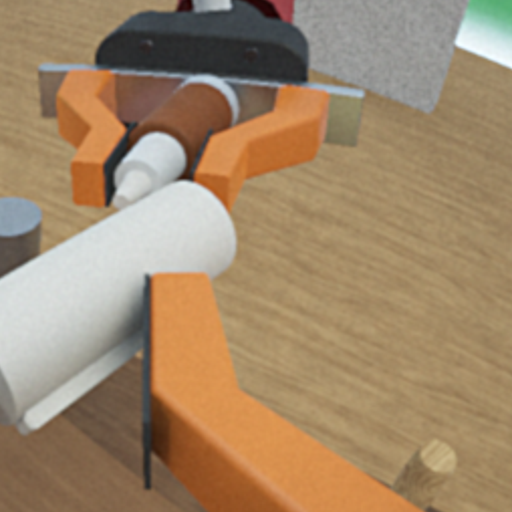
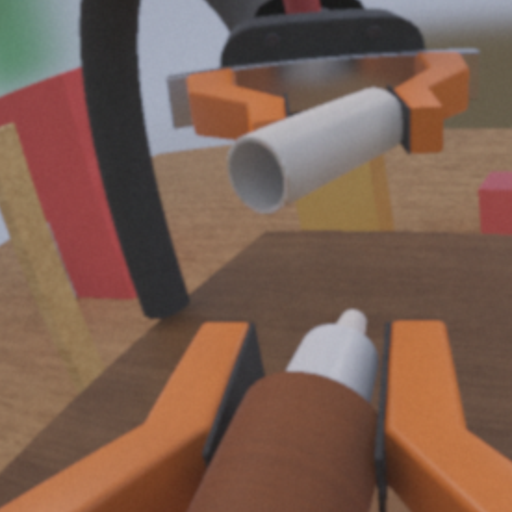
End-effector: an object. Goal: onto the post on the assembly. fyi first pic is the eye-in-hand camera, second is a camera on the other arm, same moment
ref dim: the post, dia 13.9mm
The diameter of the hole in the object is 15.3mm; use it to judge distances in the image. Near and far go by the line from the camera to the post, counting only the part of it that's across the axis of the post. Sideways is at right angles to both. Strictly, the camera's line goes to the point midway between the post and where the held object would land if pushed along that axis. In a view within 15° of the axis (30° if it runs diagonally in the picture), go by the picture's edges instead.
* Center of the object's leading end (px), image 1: [195, 228]
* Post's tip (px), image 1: [121, 202]
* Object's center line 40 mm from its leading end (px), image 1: [13, 345]
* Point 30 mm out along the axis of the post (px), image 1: [61, 272]
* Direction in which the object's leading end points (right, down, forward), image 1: [0.65, -0.48, 0.58]
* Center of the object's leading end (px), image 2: [256, 175]
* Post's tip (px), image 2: [354, 320]
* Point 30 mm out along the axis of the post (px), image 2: [385, 240]
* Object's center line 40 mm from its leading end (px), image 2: [362, 126]
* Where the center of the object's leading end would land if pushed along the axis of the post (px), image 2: [195, 238]
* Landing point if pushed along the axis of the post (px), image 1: [237, 162]
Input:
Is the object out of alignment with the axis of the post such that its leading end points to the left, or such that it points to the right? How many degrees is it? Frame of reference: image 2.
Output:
Left, 17°
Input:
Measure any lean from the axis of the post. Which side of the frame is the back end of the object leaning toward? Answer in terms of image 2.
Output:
Right
